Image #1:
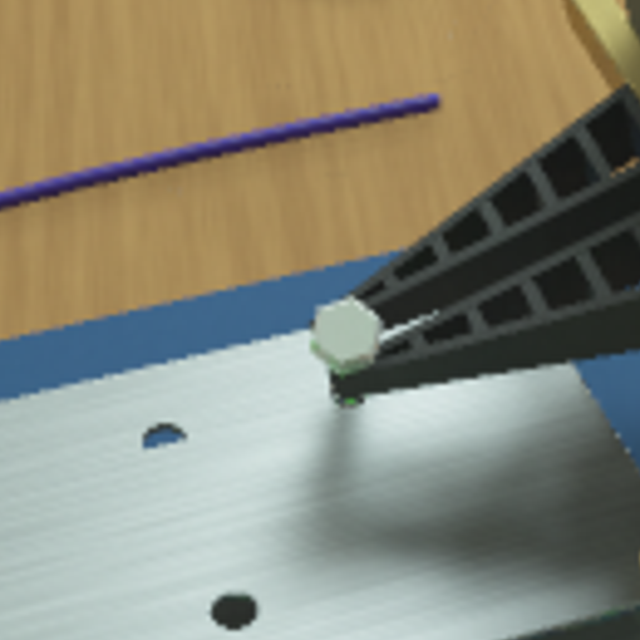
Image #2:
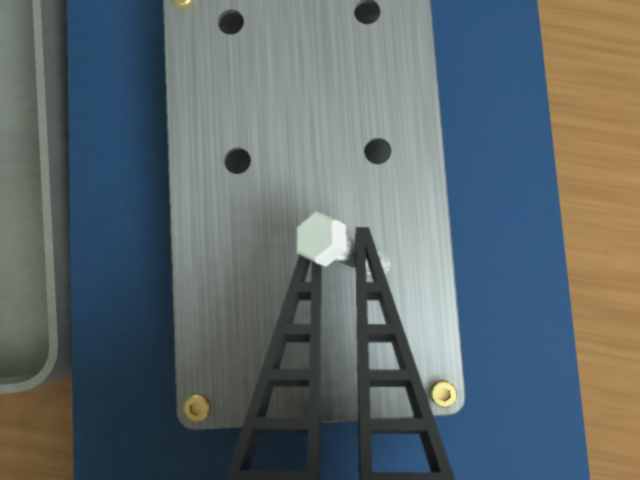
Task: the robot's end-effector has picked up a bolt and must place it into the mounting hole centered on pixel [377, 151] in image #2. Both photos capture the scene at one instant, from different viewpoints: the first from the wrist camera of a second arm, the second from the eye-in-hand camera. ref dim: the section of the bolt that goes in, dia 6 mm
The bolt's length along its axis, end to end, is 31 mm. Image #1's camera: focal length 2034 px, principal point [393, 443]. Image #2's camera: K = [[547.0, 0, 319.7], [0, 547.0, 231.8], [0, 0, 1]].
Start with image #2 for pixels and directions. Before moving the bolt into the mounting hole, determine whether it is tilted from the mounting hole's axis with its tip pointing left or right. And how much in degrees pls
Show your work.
Tip at [379, 265]
30 mm back along its center line: [317, 237]
If it were straight, that would be at [390, 258]
The difference has a component of 72.0 px left
At about 5.06 px/mm, that's 72.0 / 5.06 = 14.2 mm
Its top leans asin(14.2 / 30) = 28° that way, so its tip points right
Answer: right, 28°

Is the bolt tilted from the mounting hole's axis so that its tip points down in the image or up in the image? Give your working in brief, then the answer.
Tip at [379, 265]
30 mm back along its center line: [317, 237]
If it were straight, that would be at [390, 258]
The difference has a component of 23.1 px up in the image
At about 5.04 px/mm, that's 23.1 / 5.04 = 4.6 mm
Its top leans asin(4.6 / 30) = 9° that way, so its tip points down in the image
Answer: down

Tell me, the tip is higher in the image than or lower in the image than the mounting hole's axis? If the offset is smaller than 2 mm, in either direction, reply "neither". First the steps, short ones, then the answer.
Tip at [379, 265], mounting hole at [377, 151]
Gap along the axis ≈ 2.6 mm
Pushed straight in, it lands at [378, 266]
Its miss has a component of 115.0 px down in the image
Scale that way ≈ 3.88 px/mm
Offset = 115.0 / 3.88 = 29.6 mm
Answer: lower
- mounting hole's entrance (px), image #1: [164, 439]
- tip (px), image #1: [348, 392]
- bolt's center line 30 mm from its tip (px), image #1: [346, 334]
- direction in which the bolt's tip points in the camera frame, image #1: [-0.01, 0.25, 0.97]
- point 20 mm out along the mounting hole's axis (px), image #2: [384, 128]
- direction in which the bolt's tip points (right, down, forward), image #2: [0.50, 0.24, 0.83]
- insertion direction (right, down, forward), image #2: [0.03, 0.10, 0.99]
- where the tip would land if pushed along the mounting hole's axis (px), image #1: [348, 403]
